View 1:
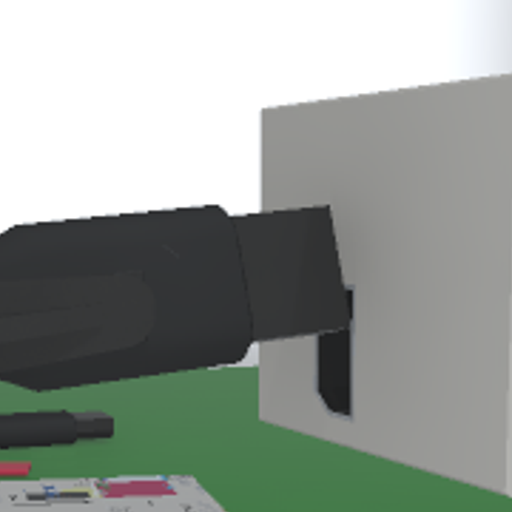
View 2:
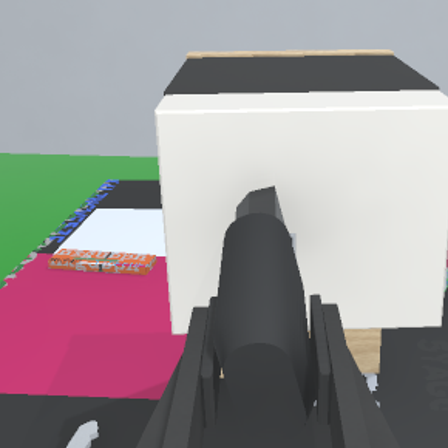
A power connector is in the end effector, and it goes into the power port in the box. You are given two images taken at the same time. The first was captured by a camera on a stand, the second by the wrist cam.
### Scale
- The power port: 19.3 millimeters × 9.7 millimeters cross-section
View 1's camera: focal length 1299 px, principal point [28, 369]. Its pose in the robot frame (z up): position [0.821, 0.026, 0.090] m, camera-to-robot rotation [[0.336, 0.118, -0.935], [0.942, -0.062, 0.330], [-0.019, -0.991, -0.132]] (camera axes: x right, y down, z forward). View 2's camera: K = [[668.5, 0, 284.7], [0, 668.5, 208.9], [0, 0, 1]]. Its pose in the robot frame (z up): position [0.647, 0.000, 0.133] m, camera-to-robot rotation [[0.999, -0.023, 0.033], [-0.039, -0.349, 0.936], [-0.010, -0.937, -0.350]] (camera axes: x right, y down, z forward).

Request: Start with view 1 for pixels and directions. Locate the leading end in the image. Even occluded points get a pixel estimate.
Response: [325, 271]
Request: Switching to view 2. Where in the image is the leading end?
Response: [264, 228]
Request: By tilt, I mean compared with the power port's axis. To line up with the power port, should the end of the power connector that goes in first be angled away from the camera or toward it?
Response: away
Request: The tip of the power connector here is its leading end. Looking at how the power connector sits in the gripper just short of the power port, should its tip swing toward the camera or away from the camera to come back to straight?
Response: Its tip should swing 4° away from the camera.
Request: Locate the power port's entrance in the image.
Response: [271, 276]
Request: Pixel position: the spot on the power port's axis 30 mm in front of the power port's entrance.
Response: [274, 347]
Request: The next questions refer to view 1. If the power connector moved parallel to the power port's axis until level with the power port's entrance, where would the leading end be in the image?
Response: [330, 271]
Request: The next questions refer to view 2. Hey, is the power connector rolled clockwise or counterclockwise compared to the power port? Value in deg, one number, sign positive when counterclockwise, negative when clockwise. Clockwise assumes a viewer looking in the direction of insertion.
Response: 13
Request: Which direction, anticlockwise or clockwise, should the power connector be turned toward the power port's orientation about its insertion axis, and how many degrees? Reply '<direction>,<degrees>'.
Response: clockwise,13
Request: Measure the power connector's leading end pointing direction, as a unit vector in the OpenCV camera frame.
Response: [-0.03, -0.41, 0.91]
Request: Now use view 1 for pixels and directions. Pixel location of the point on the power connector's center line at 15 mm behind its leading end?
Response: [239, 282]
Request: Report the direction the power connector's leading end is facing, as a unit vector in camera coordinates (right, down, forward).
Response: [0.94, -0.13, 0.31]
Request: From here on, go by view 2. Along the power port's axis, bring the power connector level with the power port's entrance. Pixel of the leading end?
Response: [264, 227]
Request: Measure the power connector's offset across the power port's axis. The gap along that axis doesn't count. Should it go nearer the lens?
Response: No
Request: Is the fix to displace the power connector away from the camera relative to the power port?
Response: Yes
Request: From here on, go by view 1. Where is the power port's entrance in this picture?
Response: [333, 350]
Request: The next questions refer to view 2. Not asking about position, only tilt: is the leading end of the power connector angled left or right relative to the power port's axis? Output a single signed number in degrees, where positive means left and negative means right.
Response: -1
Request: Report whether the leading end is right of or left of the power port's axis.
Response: Left
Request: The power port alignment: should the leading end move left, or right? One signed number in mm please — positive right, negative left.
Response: 1.1
